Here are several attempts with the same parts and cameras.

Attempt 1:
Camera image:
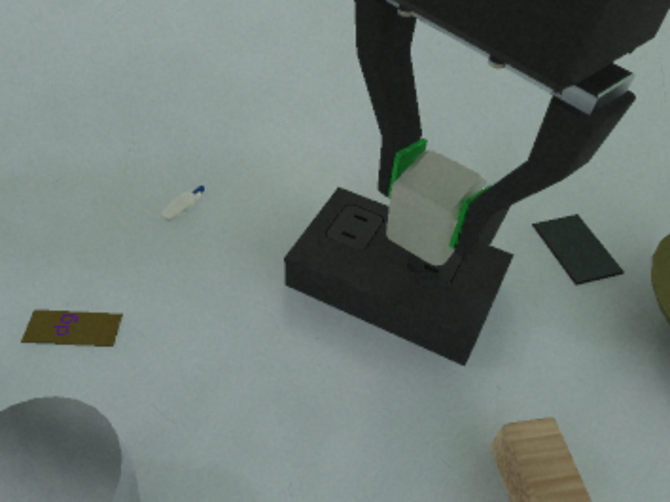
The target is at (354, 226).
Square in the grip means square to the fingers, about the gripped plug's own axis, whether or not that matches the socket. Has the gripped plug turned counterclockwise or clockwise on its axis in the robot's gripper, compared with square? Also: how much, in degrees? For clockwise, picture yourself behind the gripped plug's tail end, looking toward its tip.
counterclockwise, 12°

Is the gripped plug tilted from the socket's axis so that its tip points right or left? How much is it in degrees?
right, 2°

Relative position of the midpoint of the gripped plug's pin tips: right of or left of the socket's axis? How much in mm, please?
right, 33 mm

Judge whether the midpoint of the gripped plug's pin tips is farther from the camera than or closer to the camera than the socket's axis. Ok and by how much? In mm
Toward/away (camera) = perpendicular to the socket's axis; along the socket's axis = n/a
closer, 12 mm

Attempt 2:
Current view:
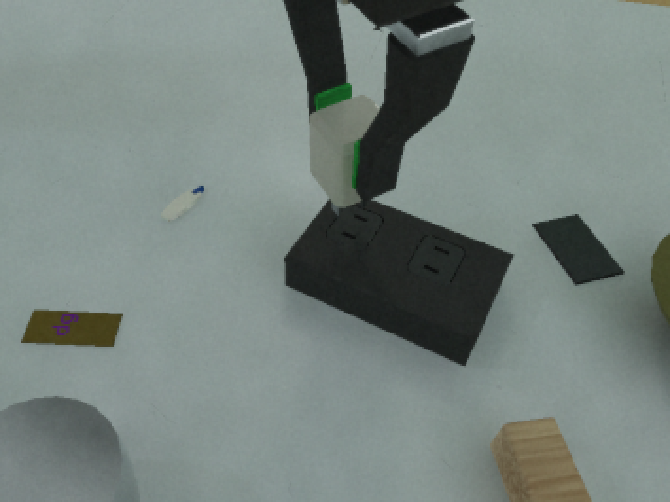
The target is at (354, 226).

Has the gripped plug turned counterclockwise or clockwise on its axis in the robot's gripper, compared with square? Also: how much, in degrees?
0°

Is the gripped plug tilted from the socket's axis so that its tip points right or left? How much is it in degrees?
right, 2°

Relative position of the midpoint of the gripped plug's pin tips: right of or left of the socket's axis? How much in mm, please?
left, 4 mm

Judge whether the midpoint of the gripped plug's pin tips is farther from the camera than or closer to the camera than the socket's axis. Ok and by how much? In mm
farther, 1 mm

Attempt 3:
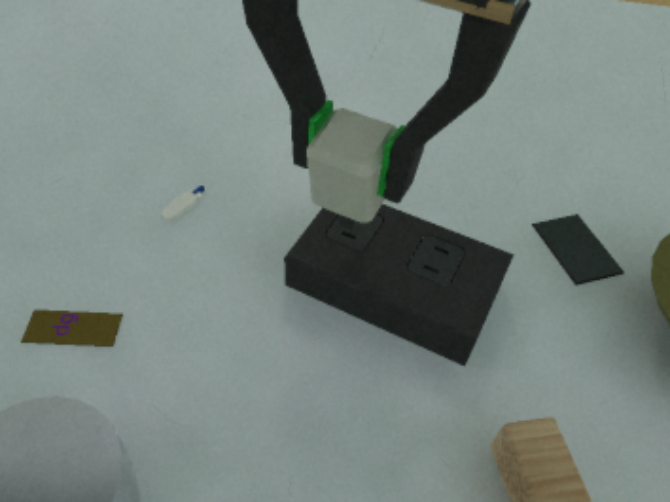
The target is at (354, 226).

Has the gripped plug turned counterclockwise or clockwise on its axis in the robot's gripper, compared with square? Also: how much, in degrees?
0°

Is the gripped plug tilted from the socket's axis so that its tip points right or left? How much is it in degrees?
right, 4°

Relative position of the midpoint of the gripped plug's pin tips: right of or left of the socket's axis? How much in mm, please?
left, 1 mm

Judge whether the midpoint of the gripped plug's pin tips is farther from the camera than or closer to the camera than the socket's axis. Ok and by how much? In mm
closer, 6 mm

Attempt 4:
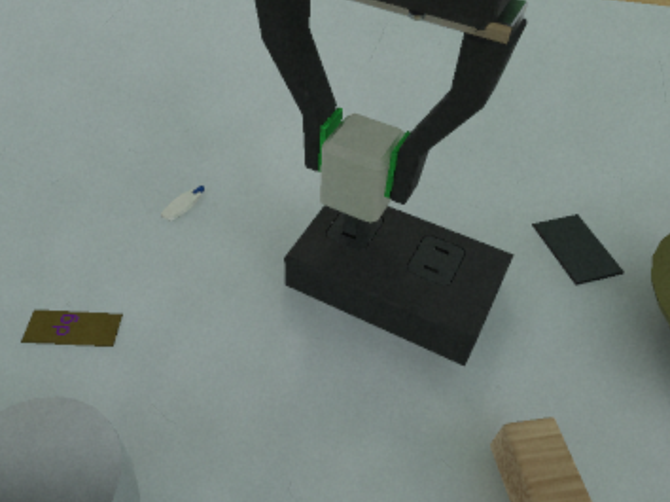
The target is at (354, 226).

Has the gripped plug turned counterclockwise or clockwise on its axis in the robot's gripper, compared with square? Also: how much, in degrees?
0°

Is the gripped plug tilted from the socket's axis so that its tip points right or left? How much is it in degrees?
0°

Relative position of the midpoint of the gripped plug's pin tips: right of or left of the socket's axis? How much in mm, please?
0 mm

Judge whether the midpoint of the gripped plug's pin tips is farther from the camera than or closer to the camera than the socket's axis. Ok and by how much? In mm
0 mm
